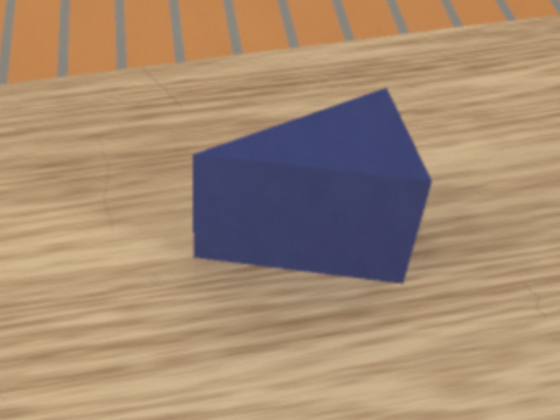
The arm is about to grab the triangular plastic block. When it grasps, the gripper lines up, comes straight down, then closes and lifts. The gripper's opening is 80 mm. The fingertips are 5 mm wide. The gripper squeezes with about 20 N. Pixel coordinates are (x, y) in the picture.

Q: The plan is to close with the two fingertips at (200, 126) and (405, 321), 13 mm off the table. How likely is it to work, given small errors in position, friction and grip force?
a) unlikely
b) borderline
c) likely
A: c
